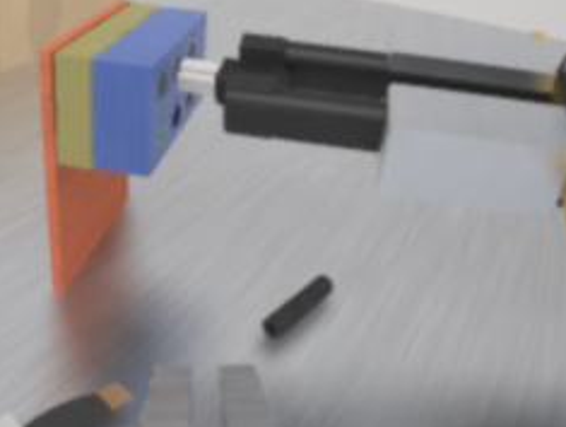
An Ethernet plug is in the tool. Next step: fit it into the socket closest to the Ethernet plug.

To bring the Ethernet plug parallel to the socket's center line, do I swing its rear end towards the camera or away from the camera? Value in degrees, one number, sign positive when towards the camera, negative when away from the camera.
-6
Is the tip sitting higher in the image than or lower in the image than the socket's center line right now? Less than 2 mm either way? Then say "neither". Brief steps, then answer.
Tip at (183, 73), socket at (178, 69)
Gap along the axis ≈ 3.1 mm
Pushed straight in, it lands at (175, 72)
Its miss has a component of 3.4 px down in the image
Scale that way ≈ 2.61 px/mm
Offset = 3.4 / 2.61 = 1.3 mm
Answer: neither
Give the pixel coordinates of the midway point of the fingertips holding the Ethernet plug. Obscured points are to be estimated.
(234, 81)
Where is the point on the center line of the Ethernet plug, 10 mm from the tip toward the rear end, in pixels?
(207, 78)
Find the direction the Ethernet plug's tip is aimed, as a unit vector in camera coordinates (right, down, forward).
[-0.93, -0.17, 0.32]
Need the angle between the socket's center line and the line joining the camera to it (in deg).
76
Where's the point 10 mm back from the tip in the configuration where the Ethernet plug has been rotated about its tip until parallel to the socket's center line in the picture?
(208, 77)
